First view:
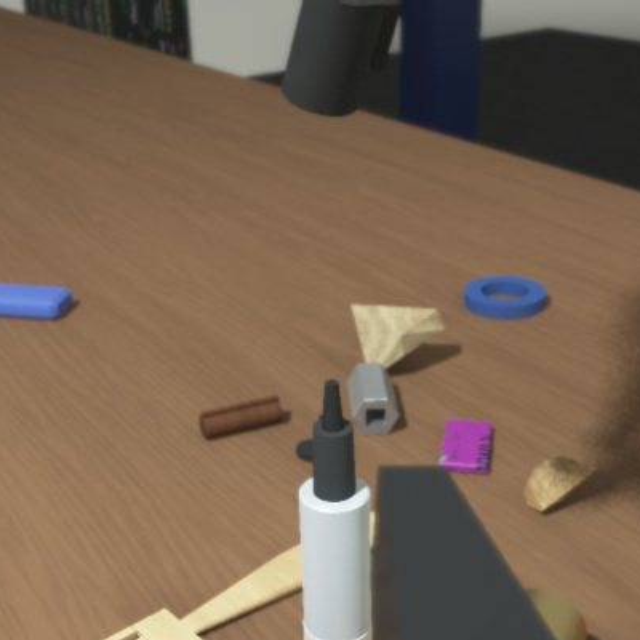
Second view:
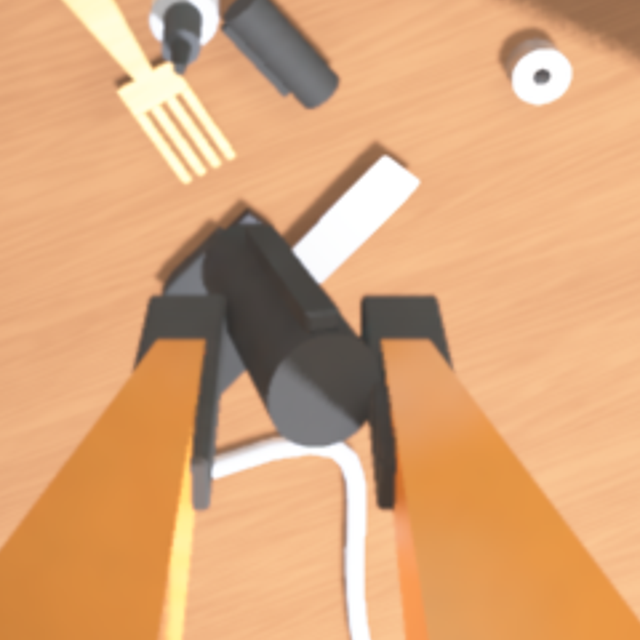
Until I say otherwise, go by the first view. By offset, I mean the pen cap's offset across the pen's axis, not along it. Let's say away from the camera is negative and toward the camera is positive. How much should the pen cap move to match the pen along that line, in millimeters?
-13 mm
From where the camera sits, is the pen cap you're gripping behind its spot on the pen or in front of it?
In front
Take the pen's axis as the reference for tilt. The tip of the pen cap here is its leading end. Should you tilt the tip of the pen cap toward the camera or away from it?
toward
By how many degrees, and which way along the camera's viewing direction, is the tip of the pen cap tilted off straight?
10.5° away from the camera
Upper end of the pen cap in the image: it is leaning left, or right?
right
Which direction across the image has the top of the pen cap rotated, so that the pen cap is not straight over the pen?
Right
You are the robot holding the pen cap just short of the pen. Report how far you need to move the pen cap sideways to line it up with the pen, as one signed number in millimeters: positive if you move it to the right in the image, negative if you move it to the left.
+1 mm
